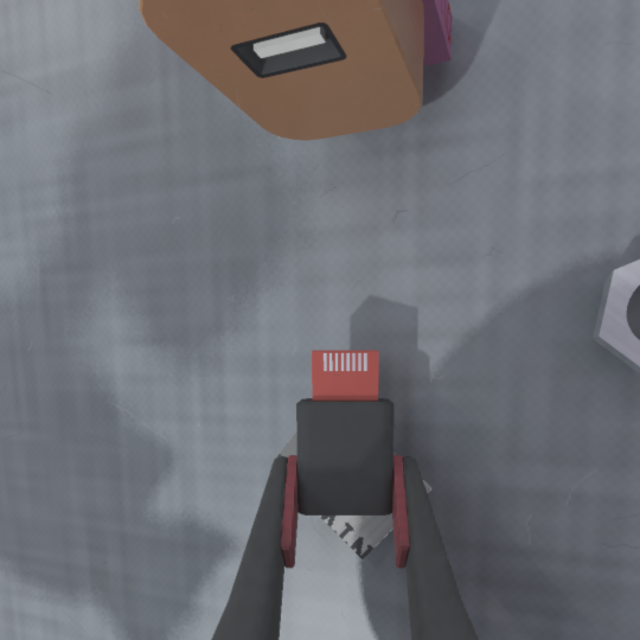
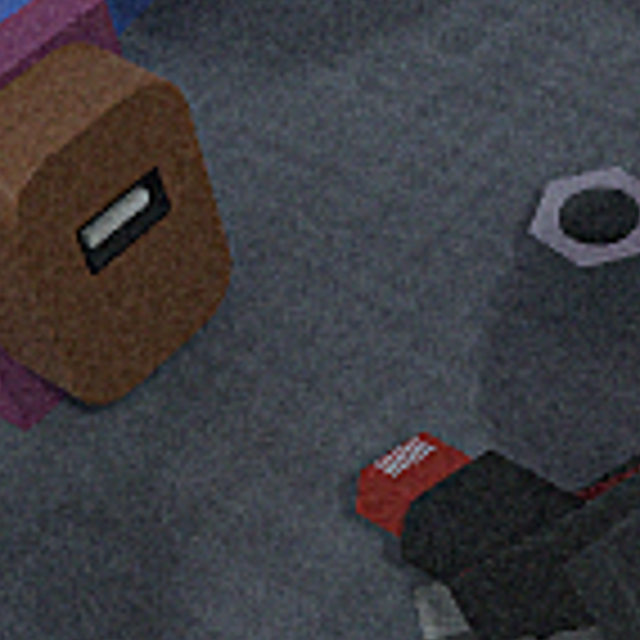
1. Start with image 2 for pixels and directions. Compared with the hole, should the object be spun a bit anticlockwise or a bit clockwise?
anticlockwise
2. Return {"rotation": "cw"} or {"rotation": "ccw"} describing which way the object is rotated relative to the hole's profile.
{"rotation": "cw"}
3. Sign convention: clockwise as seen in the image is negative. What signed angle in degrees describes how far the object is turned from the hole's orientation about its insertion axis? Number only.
-20.4
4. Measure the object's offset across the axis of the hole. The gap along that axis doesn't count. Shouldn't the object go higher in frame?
Yes
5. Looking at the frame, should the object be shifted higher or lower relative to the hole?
Higher
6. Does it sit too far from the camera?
Yes.
